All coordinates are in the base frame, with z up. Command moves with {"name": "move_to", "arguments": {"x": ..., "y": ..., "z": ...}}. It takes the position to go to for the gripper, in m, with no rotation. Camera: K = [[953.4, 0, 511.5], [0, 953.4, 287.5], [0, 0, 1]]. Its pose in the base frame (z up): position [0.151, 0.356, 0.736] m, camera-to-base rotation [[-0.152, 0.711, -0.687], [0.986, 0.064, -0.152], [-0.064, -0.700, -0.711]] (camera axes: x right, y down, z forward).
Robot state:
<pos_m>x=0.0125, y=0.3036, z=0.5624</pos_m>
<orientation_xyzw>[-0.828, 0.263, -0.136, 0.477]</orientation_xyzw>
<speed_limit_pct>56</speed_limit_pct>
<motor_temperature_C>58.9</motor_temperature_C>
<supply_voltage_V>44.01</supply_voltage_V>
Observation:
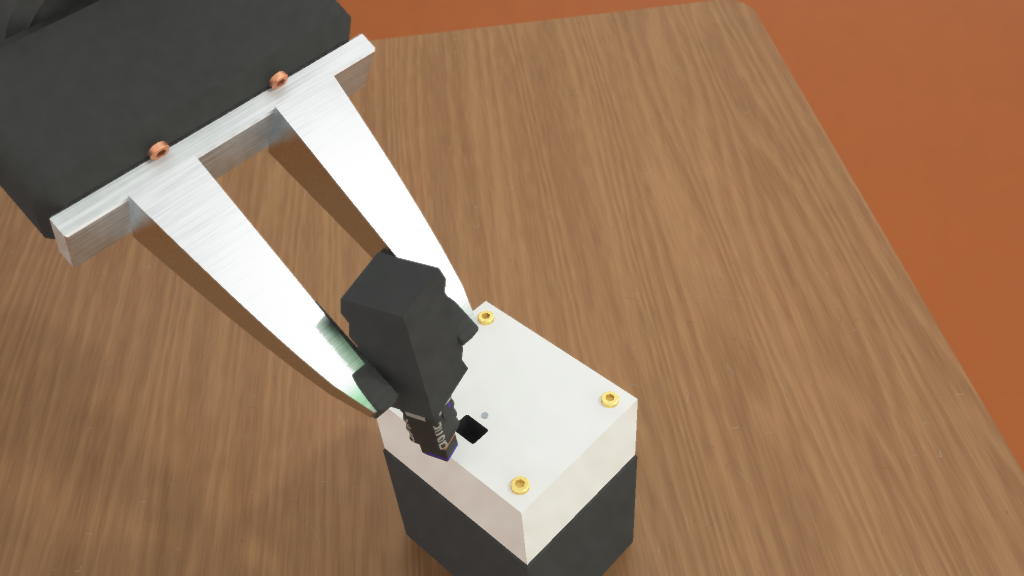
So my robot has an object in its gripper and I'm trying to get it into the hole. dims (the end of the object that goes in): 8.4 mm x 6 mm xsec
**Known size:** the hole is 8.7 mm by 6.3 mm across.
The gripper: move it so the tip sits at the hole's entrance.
{"name": "move_to", "arguments": {"x": 0.0024, "y": 0.3093, "z": 0.5590}}
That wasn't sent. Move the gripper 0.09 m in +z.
{"name": "move_to", "arguments": {"x": 0.0125, "y": 0.3036, "z": 0.6524}}
